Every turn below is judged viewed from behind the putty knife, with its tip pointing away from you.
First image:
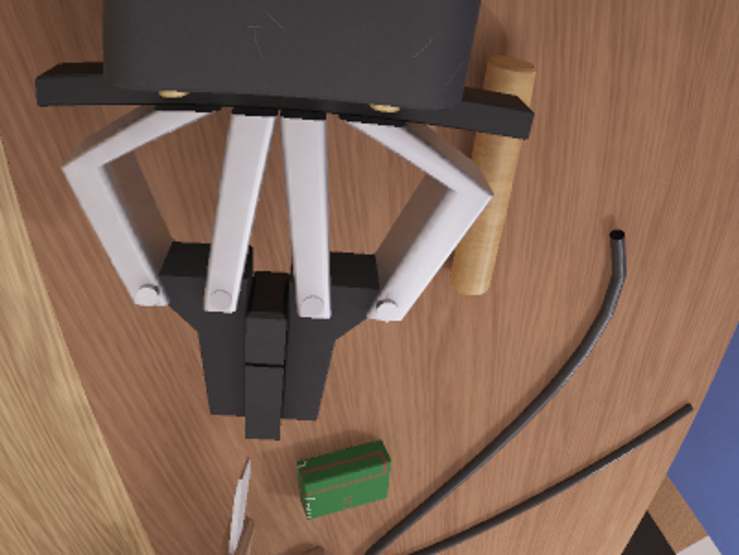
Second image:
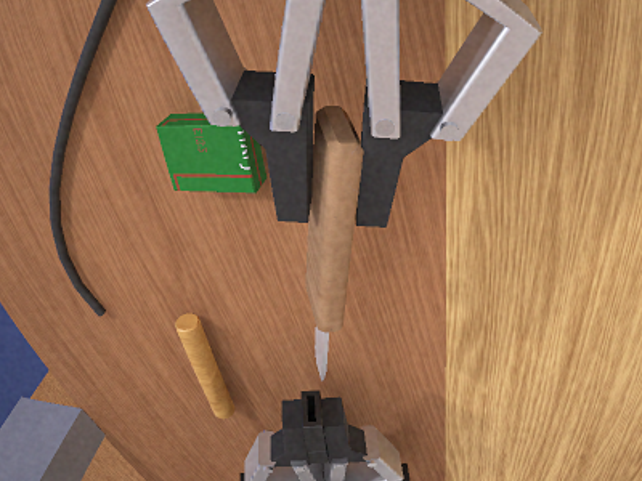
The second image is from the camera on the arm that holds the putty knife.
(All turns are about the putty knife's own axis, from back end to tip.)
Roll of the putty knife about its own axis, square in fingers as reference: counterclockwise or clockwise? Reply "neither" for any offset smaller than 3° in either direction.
Counterclockwise
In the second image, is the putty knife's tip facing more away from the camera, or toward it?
Away
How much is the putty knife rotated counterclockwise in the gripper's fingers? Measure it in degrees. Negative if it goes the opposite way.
+16
